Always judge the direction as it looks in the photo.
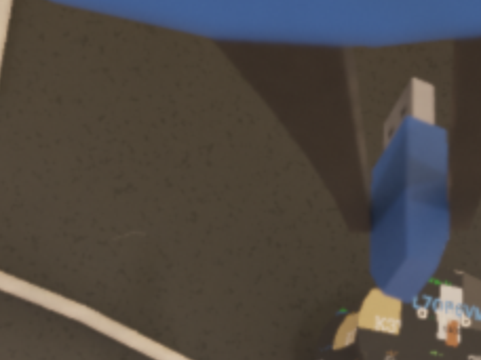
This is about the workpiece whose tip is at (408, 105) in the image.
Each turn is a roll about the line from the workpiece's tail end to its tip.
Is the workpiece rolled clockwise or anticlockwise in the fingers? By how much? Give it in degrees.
28 deg clockwise
